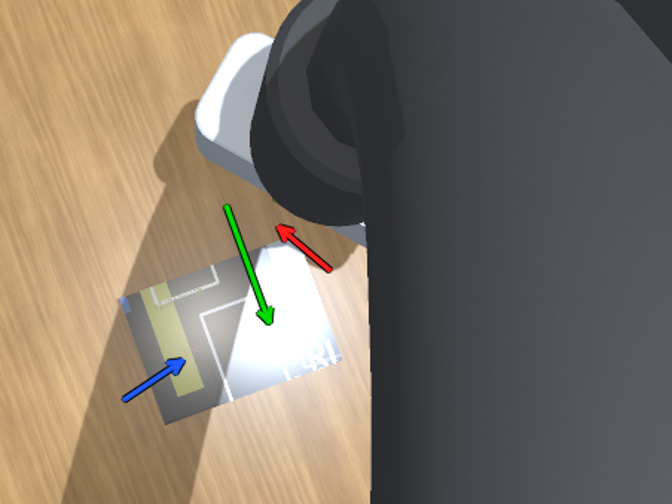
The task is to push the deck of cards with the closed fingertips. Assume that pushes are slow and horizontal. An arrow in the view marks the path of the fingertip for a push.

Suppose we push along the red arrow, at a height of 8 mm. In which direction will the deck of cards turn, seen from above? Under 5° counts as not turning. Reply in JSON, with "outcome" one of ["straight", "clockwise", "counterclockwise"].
{"outcome": "counterclockwise"}
